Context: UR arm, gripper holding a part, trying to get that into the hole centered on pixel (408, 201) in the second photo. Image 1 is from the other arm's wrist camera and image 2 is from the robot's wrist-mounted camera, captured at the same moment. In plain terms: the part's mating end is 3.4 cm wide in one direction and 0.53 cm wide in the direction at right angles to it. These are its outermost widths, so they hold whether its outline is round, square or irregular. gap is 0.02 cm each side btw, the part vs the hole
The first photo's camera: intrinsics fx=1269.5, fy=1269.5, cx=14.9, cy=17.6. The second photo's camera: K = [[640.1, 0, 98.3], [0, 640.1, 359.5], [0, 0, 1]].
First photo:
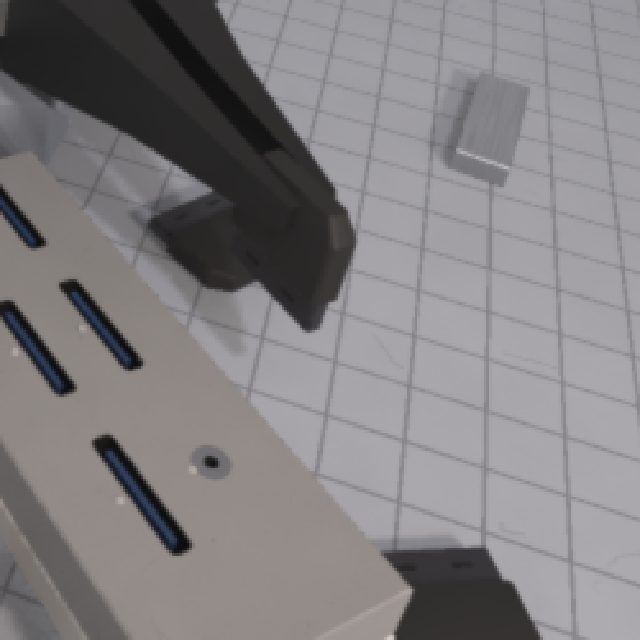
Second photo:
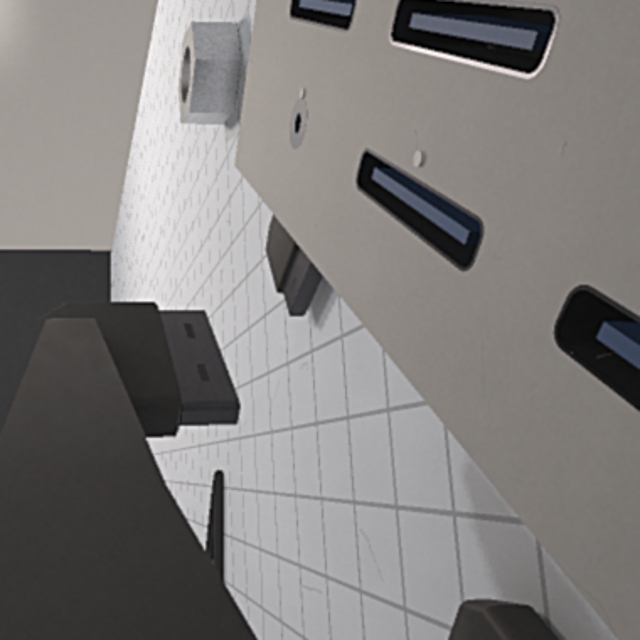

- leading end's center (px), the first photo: (273, 287)
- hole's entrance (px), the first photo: (100, 323)
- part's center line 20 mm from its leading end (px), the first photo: (290, 229)
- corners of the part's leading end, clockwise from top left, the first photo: (226, 249), (242, 245), (322, 329), (306, 334)
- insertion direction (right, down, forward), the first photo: [-0.12, 0.85, 0.52]
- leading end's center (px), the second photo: (219, 361)
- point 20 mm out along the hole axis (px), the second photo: (262, 199)
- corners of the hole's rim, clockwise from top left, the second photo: (363, 148), (485, 225), (468, 272), (355, 184)
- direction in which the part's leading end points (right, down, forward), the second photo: [1.00, -0.02, 0.04]
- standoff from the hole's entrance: 16.9 mm
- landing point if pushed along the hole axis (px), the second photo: (306, 361)
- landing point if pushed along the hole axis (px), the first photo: (259, 334)
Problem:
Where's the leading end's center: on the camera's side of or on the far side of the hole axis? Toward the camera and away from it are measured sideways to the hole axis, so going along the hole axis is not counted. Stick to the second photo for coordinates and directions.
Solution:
far side
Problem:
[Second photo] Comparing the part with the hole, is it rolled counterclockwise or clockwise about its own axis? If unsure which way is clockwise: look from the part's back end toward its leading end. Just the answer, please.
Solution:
clockwise
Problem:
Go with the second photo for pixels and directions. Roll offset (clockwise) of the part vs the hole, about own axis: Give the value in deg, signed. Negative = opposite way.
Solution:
2
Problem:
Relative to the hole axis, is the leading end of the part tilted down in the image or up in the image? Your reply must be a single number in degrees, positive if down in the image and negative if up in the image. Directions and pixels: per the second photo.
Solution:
-1
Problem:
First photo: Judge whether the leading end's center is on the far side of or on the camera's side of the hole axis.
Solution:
far side
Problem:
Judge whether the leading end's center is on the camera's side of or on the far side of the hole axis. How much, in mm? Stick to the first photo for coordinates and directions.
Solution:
13.3 mm to the far side
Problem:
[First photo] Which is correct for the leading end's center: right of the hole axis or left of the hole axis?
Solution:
right
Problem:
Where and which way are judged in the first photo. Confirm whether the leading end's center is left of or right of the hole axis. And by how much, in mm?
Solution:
41.4 mm right
